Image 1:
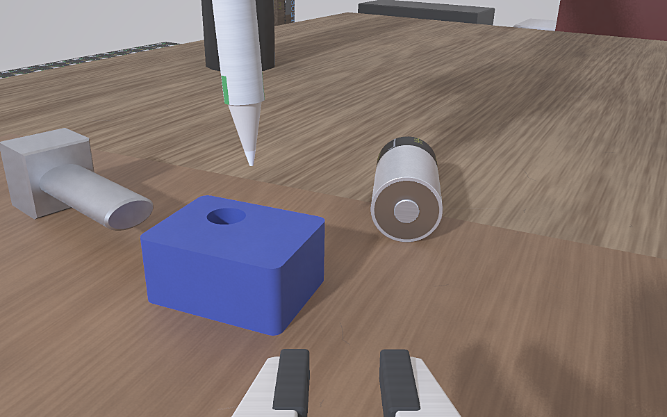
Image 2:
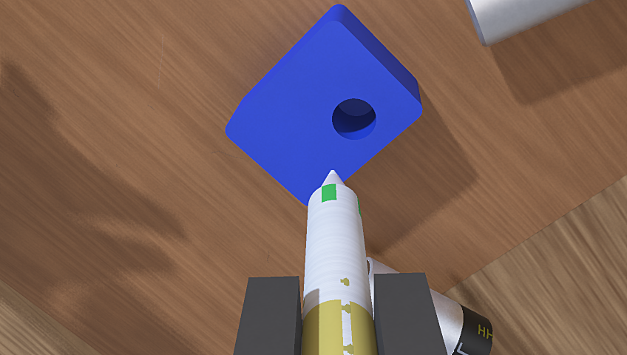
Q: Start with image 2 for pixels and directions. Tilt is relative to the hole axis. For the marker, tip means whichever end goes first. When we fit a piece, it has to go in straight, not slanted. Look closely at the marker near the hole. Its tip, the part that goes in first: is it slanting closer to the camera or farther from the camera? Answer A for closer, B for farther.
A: B
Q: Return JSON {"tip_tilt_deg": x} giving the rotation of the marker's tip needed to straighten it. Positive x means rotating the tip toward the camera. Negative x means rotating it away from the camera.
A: {"tip_tilt_deg": 3}
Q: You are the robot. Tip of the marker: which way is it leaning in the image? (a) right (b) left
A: b
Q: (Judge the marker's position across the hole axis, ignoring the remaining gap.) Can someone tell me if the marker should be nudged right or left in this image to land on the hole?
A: It should be nudged right.
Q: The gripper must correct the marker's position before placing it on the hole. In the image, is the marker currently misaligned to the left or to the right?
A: To the left
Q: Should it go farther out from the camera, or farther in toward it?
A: Farther in toward the camera, 10.1 mm.
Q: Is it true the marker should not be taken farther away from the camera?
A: Yes
